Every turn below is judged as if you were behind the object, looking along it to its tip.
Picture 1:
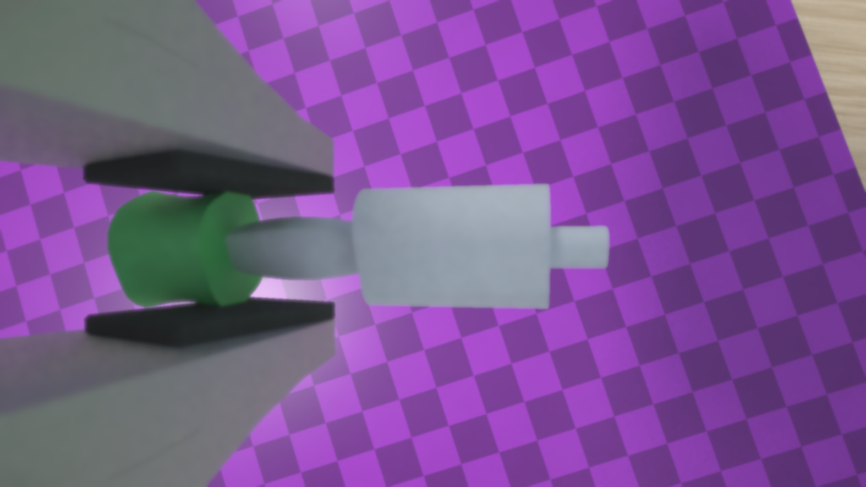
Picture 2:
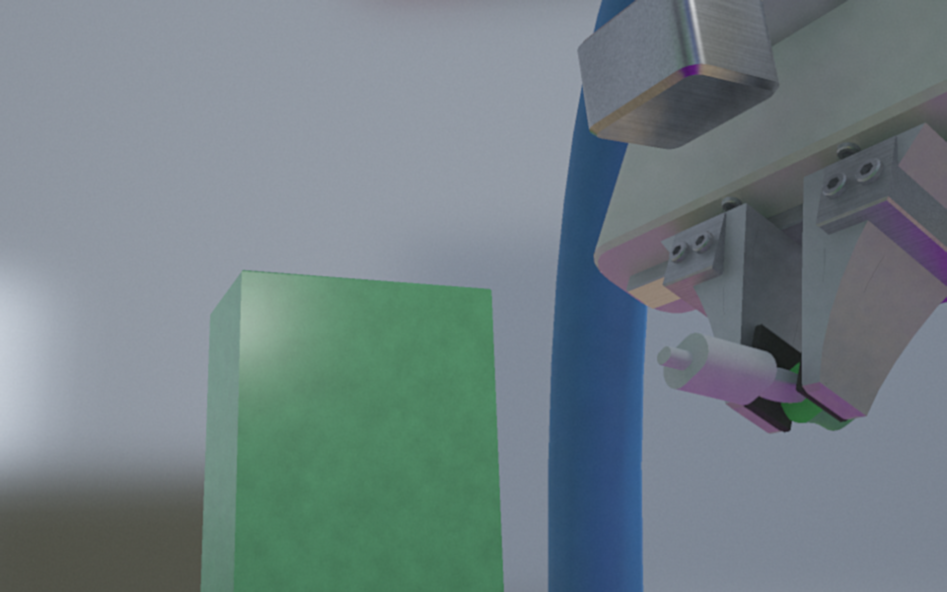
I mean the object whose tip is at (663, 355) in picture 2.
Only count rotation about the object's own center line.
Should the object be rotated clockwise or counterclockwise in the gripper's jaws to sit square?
counterclockwise
